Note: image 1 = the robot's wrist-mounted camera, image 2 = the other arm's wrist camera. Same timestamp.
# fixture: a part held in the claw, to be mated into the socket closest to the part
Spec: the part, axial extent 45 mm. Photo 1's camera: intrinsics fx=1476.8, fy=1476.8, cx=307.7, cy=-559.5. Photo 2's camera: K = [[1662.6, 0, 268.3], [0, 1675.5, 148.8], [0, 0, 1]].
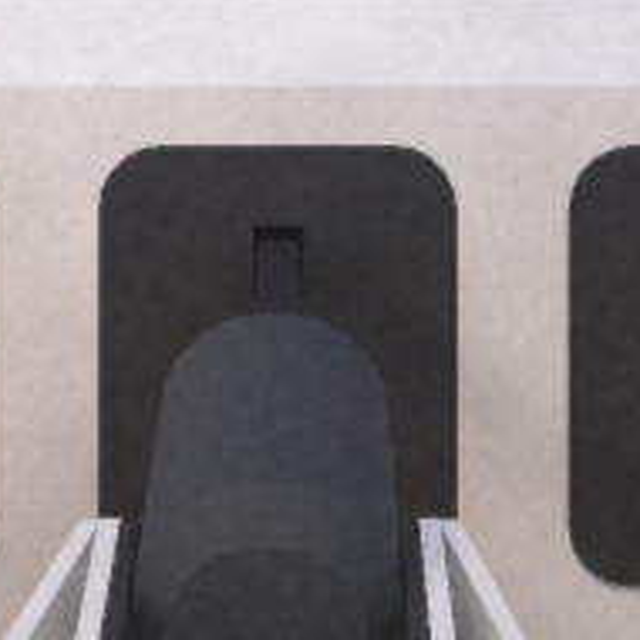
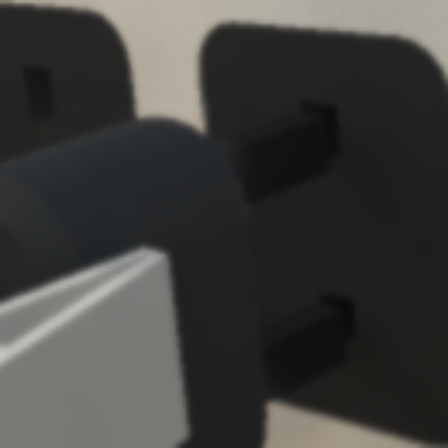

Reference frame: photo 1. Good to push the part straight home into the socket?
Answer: Yes. It's lined up and straight, so slide it straight in.
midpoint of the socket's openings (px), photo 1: [277, 369]
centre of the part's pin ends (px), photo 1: [278, 376]
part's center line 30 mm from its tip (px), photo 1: [271, 609]
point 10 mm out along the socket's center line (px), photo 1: [275, 434]
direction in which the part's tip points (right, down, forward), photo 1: [0.00, 0.00, 1.00]
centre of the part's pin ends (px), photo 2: [324, 237]
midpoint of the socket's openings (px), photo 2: [329, 233]
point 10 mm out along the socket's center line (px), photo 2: [268, 260]
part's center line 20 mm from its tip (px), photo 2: [196, 295]
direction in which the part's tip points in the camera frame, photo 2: [0.68, -0.26, 0.69]
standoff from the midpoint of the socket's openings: 0.10 cm
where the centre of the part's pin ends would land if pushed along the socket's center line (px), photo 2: [330, 234]
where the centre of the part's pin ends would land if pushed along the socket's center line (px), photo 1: [279, 370]
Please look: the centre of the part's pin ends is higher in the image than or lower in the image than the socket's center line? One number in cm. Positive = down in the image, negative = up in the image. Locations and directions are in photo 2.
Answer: 0.02
